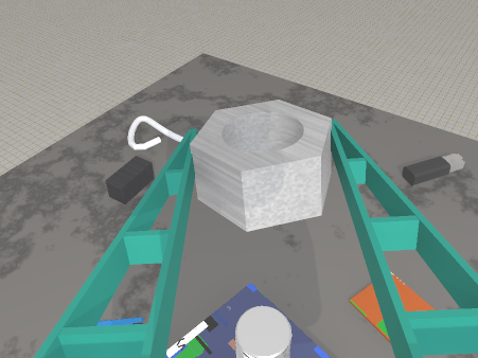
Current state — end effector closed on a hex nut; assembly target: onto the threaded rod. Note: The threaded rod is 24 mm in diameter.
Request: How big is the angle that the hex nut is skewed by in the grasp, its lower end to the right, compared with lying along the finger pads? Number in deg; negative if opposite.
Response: 0

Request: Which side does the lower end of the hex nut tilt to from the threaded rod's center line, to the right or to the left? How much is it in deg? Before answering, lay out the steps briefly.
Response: Lower end at (266, 186)
20 mm back along its center line: (262, 131)
If it were straight, that would be at (267, 136)
The difference has a component of 4.9 px to the left
At about 3.34 px/mm, that's 4.9 / 3.34 = 1.5 mm
Its rear end leans asin(1.5 / 20) = 4° that way, so its lower end points to the right
Final answer: 4 degrees right

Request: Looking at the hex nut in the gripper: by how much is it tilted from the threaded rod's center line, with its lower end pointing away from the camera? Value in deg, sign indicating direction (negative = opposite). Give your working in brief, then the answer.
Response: If it were straight, the hex nut would be seen about 47° from end-on
It's seen about 54° from end-on
Its rear end leans 54 - 47 = 7° further from the camera, so its lower end points nearer to the camera
Final answer: -7

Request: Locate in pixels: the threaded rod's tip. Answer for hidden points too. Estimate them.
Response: (263, 330)

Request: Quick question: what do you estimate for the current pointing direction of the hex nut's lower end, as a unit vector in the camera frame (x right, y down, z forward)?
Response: [0.08, 0.90, 0.43]

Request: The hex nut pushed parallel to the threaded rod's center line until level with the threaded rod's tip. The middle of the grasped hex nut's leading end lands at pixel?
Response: (263, 329)
